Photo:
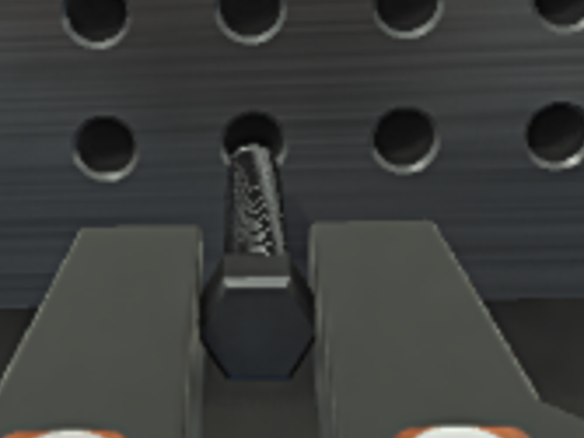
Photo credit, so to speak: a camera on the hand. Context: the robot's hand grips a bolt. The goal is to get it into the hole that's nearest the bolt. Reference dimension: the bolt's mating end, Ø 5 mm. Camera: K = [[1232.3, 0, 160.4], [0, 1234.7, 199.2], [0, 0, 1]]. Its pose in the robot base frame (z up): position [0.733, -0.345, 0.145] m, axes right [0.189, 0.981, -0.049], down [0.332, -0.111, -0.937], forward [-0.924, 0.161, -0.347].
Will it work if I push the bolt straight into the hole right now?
Yes. It's lined up and straight, so slide it straight in.
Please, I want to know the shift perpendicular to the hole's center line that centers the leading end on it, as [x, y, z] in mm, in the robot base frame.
[0.0, 0.1, 0.2]
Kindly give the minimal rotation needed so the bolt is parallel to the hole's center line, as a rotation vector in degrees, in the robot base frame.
[0, 0, 0]
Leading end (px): [253, 169]
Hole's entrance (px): [253, 144]
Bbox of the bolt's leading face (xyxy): [228, 144, 278, 193]
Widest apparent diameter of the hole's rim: 59 px
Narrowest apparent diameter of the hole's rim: 56 px
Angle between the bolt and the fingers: 0.1°
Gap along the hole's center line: 7 mm
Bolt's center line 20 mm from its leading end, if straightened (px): [255, 251]
